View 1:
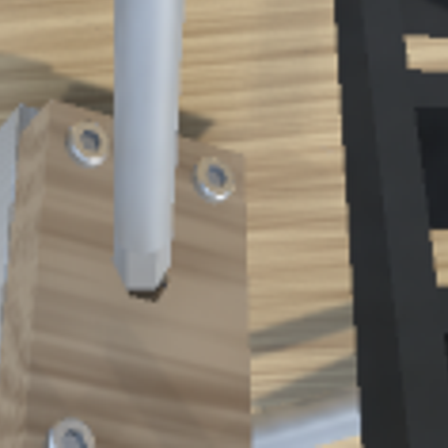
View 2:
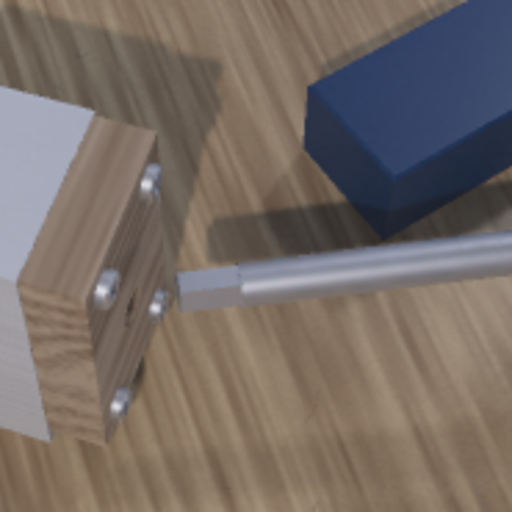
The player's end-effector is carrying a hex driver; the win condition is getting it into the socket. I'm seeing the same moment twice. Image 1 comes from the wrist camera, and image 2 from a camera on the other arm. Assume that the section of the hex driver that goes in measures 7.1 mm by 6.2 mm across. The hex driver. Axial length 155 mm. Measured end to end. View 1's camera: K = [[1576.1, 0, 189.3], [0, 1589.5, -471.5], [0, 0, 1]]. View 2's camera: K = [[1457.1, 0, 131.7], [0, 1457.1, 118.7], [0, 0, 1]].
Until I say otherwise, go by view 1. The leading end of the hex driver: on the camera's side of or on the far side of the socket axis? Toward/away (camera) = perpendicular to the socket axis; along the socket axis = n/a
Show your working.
View 1: tip at [141, 265], socket at [143, 273]
View 2: tip at [176, 292], socket at [132, 307]
Let g be the gap along the axis, d the offset away from view 1's camera, and s the offset downward in view 1
s ≈ -0.8 mm
In view 1 it looks 0.4 mm out along the axis: 0.59 g + 0.81 d = 0.4
In view 2 it looks 6.0 mm out along the axis: 0.98 g + 0.07 d - 0.19 s = 6.0
Solving: g = 6.3 mm, d = -4.1 mm
So: camera's side

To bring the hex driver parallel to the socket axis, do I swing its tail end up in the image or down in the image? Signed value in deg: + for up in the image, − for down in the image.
-19

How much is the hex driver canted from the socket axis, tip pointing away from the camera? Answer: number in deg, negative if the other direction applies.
18
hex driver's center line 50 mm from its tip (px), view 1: [148, 31]
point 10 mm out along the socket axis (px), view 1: [179, 238]
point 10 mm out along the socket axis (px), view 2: [192, 325]
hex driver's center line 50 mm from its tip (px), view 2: [492, 254]
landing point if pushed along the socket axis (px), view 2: [139, 282]
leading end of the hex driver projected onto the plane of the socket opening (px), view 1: [119, 287]

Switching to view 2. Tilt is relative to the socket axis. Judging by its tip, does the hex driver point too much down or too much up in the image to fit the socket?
down

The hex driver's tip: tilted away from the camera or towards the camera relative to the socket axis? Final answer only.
towards
